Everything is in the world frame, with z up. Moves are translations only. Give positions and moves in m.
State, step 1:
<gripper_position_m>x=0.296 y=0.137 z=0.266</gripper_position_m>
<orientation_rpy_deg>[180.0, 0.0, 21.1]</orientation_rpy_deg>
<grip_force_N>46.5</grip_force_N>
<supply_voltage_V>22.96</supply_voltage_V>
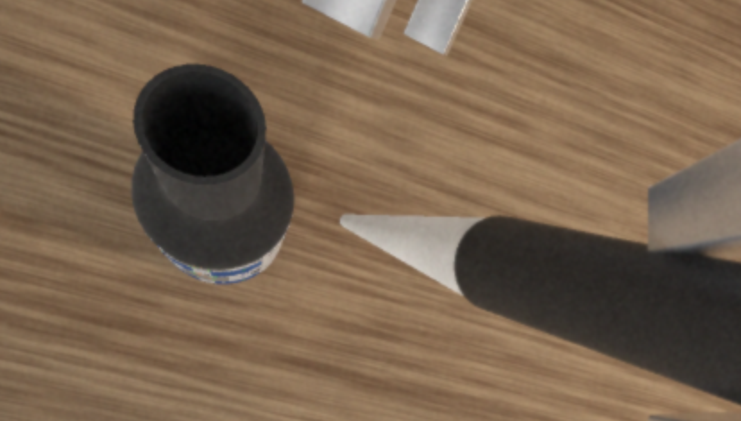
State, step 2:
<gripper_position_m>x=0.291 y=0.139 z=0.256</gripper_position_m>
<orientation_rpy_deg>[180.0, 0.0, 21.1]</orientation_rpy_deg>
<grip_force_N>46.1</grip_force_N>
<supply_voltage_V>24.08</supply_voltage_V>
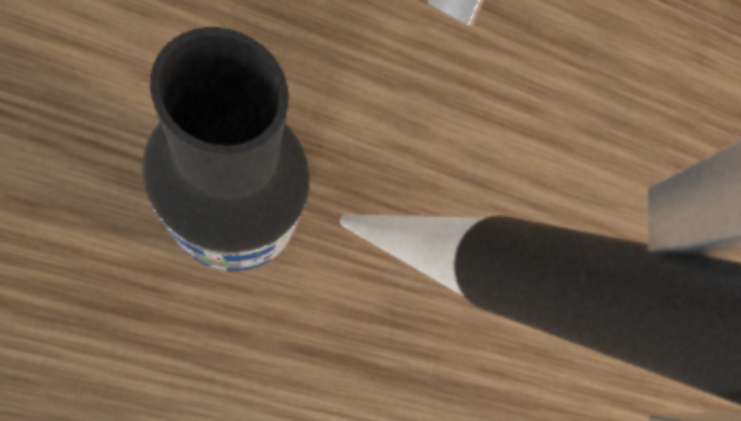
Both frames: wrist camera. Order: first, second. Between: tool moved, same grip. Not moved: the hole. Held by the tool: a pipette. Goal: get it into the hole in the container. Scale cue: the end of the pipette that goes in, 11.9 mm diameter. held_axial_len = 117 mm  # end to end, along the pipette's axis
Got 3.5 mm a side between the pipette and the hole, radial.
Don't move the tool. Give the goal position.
x=0.291 y=0.139 z=0.256
